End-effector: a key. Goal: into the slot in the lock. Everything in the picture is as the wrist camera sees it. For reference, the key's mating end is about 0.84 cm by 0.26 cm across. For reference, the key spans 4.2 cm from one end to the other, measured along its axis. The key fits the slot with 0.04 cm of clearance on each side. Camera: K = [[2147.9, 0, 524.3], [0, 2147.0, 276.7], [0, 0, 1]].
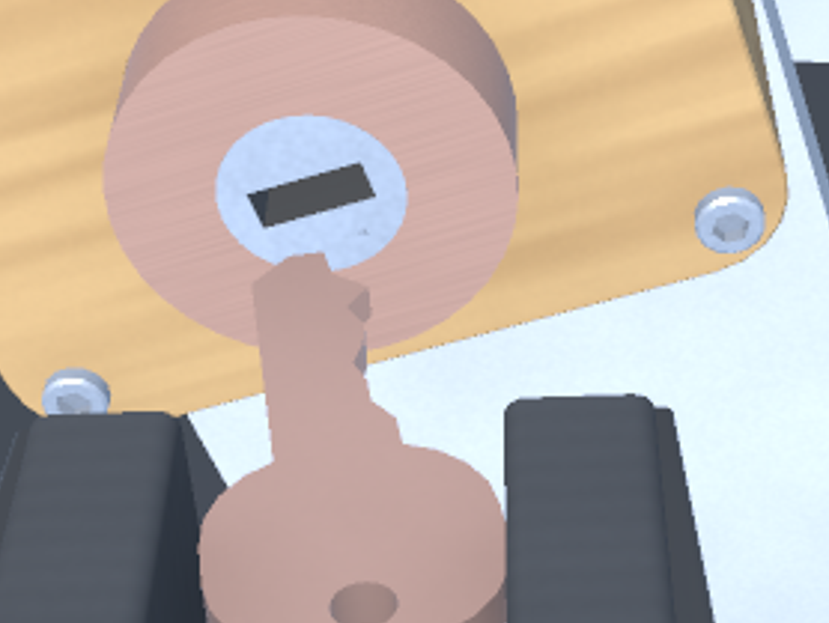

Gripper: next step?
Swing the key's rear end 9 degrees left and 5 degrees away from the camera, pivoting on its tip. Turn it 16 degrees counterclockwise, as seen from its rear end. Move the key 1.7 mm towards the camera. Then guide it straight in.
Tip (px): (307, 268)
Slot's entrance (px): (311, 195)
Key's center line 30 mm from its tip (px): (351, 534)
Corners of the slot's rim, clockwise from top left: (246, 194), (360, 161), (376, 196), (263, 228)
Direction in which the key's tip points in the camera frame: [-0.17, -0.55, 0.82]
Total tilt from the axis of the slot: 10 degrees
